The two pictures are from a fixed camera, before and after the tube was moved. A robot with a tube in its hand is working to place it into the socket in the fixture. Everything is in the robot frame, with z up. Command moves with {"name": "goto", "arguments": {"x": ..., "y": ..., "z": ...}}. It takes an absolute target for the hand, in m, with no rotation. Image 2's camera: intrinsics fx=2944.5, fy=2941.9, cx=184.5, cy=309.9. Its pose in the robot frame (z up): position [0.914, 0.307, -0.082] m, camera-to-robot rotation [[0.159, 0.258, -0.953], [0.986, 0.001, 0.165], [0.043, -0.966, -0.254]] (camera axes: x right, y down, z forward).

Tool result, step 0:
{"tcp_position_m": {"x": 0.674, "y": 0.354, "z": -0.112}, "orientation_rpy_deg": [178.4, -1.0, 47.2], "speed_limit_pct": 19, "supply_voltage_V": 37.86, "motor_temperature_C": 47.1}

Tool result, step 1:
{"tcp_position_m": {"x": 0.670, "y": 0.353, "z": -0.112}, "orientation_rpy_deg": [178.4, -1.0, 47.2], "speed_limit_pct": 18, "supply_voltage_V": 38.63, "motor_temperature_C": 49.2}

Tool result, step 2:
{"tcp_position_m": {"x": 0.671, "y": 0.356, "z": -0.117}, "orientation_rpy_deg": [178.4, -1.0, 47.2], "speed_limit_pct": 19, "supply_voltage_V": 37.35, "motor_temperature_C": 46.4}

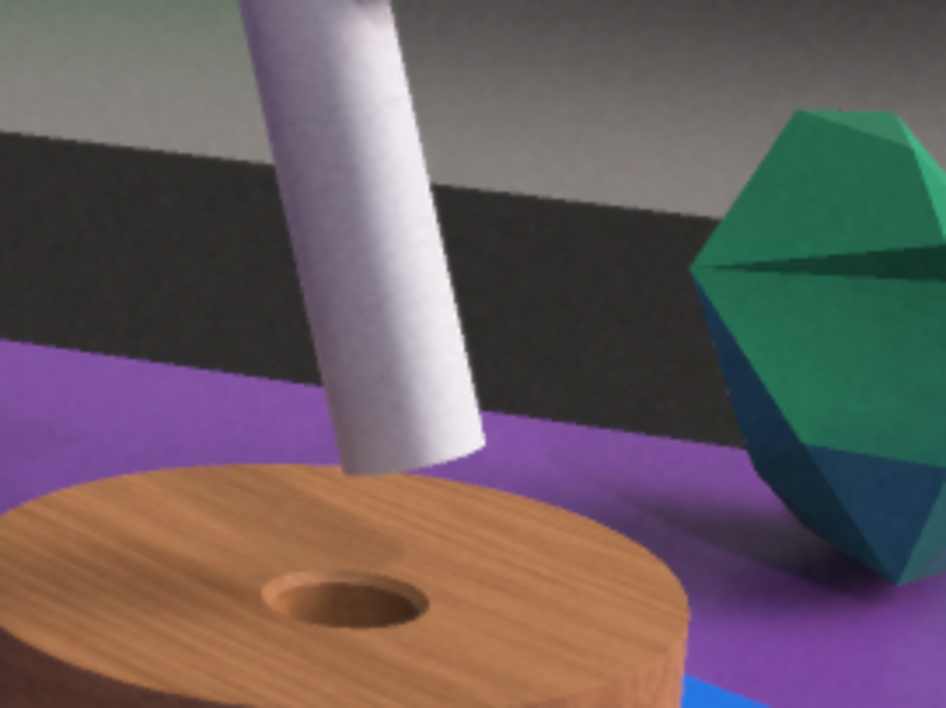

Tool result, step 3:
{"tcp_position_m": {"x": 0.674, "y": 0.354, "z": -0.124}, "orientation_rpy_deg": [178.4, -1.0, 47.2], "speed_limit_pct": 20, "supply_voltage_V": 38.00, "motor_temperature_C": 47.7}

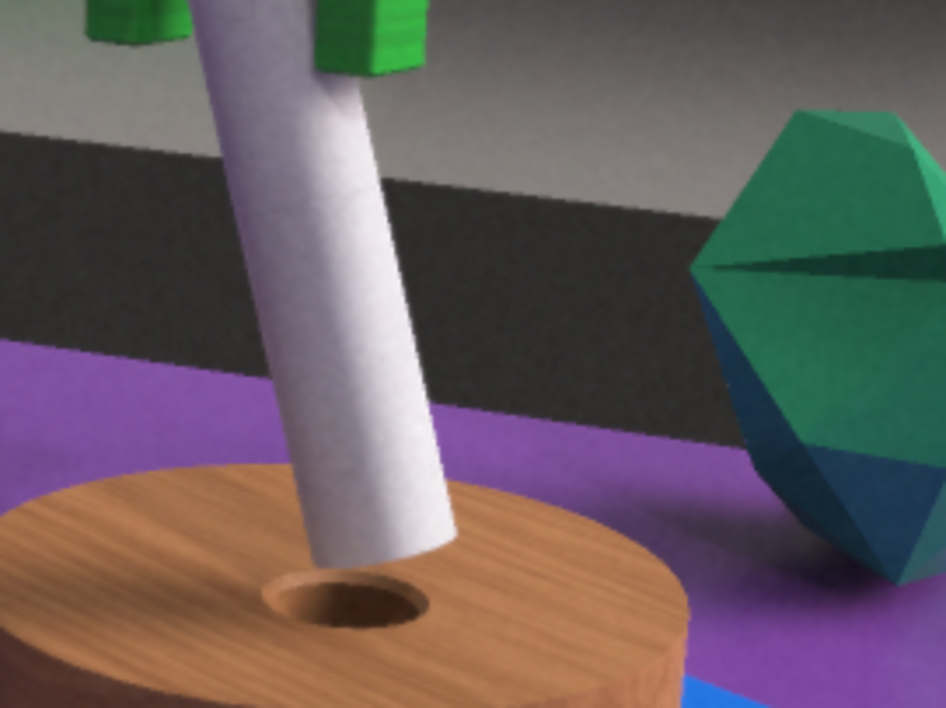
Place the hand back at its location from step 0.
{"name": "goto", "arguments": {"x": 0.674, "y": 0.354, "z": -0.112}}

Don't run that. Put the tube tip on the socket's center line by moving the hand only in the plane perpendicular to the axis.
{"name": "goto", "arguments": {"x": 0.670, "y": 0.352, "z": -0.124}}
